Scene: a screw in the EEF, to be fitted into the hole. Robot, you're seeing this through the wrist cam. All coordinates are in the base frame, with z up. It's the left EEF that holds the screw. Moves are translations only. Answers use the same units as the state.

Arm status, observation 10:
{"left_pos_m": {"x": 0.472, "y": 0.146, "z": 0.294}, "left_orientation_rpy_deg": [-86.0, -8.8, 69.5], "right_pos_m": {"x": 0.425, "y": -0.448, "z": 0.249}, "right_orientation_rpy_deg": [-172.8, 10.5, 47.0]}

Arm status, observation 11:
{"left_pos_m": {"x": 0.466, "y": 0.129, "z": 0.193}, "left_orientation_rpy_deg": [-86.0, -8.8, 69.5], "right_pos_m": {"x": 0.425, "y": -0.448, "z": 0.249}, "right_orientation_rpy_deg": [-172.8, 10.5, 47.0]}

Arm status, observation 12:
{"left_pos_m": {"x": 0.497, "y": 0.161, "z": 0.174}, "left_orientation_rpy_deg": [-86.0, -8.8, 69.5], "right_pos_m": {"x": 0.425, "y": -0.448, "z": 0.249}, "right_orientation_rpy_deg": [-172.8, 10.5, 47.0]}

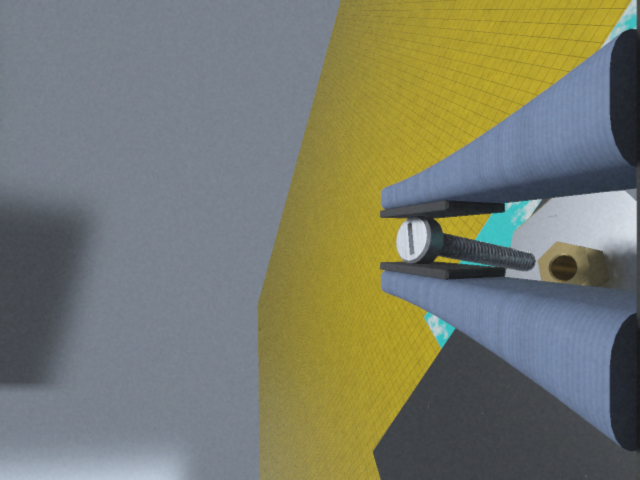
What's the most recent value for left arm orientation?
[-86.0, -8.8, 69.5]
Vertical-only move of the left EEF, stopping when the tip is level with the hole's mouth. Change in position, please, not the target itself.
{"x": 0.000, "y": 0.000, "z": -0.012}
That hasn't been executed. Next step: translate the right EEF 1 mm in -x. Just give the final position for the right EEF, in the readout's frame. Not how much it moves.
{"x": 0.424, "y": -0.448, "z": 0.249}
